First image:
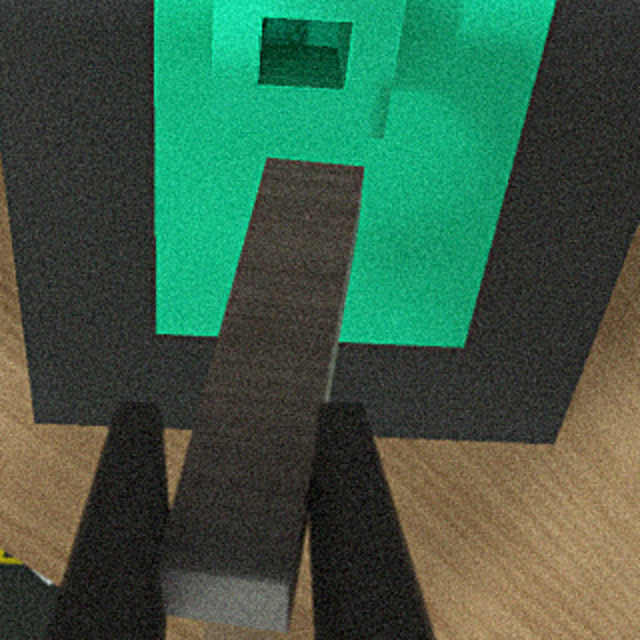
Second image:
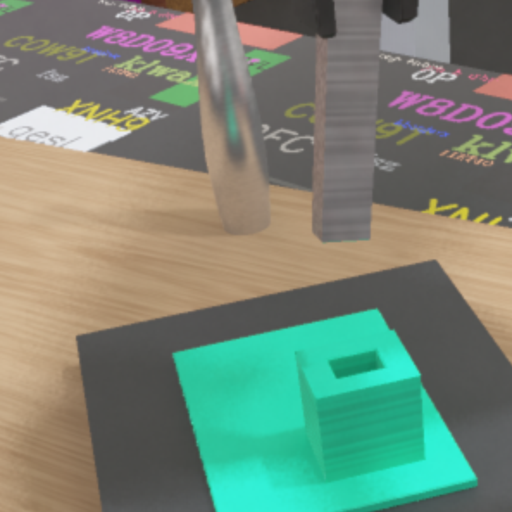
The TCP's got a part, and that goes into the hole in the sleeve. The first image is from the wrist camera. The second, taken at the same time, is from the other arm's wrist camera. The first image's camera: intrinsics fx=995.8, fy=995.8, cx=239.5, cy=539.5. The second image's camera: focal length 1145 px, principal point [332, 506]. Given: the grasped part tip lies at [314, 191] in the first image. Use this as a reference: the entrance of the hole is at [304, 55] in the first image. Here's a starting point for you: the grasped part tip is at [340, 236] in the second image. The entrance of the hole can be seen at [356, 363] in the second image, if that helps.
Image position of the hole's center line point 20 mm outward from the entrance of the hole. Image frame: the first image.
[312, 125]
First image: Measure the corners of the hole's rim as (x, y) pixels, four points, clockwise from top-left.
[262, 18], [353, 23], [344, 90], [258, 85]
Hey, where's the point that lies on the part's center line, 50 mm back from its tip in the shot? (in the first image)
[233, 558]
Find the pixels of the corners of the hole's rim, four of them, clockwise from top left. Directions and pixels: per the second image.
[327, 359], [375, 348], [385, 367], [336, 378]
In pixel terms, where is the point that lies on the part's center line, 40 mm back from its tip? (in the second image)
[348, 32]
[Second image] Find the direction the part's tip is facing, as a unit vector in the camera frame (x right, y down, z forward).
[-0.03, 0.87, 0.49]
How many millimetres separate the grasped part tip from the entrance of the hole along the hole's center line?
30 mm
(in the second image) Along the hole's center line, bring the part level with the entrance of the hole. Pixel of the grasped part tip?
[352, 356]
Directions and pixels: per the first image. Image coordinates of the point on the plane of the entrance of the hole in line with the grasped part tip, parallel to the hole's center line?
[302, 78]
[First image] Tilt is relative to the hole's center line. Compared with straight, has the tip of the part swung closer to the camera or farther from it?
closer
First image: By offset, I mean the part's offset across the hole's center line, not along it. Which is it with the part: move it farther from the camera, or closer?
Move it closer to the camera, 3 mm.
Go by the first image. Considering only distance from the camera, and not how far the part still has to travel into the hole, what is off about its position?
It is too far from the camera
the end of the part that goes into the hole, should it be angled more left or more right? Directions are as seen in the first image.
left
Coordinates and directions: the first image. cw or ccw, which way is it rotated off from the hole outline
ccw
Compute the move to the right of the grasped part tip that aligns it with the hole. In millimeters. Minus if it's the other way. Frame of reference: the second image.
+1
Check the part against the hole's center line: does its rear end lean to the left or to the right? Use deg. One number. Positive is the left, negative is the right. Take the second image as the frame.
-8
